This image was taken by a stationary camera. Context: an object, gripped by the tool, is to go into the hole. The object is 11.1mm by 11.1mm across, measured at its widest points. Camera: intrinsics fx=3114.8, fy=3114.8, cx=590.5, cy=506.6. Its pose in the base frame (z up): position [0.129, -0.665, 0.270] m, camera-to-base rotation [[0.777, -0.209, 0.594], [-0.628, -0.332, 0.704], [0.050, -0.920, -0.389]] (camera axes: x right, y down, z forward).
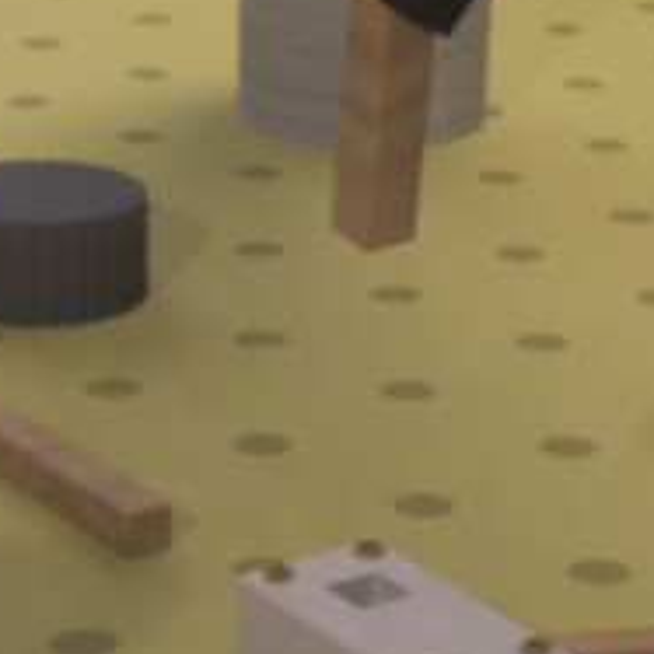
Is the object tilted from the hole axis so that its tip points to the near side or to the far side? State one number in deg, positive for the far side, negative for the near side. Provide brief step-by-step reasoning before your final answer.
If it were straight, the object would be seen about 72° from end-on
It's seen about 63° from end-on
Its top leans 72 - 63 = 9° to the near side, so its tip points to the far side
So: 9
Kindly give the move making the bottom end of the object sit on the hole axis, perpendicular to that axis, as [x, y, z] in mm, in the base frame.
[0.8, -0.5, 0.0]
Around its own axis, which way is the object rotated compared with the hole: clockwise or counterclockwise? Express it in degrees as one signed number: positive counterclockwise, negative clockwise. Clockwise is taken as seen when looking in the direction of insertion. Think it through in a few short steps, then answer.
Across its tip, its midline runs from (348, 240) to (396, 228)
Matched to the hole, that would run from (348, 240) to (396, 228)
So it's rolled about 0°
So: 0
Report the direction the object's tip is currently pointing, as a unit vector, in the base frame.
[0.04, 0.16, -0.99]
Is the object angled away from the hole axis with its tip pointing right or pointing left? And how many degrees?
Left, 3°
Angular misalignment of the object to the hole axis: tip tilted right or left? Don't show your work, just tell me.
Left
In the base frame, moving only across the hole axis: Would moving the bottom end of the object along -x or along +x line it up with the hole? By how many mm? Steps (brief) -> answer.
Move right ≈ 0.9 mm, along [0.81, -0.58, 0.00]
Move to the far side ≈ 0.1 mm, along [0.58, 0.81, 0.00]
x: 0.9 × 0.81 + 0.1 × 0.58 = 0.8 mm
So: +x, 0.8 mm
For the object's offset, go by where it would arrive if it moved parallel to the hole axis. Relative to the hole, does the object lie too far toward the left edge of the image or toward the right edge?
It lies too far toward the left edge.
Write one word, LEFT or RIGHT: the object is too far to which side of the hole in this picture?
LEFT
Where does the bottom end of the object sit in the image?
(372, 234)
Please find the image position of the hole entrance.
(369, 590)
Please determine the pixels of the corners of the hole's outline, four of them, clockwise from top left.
(323, 586), (377, 571), (415, 594), (361, 609)
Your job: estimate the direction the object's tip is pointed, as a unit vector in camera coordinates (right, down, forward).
[-0.12, 0.84, 0.52]
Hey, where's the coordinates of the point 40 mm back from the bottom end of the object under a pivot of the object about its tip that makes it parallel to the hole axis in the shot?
(378, 2)
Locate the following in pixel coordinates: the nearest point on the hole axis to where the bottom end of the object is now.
(378, 234)
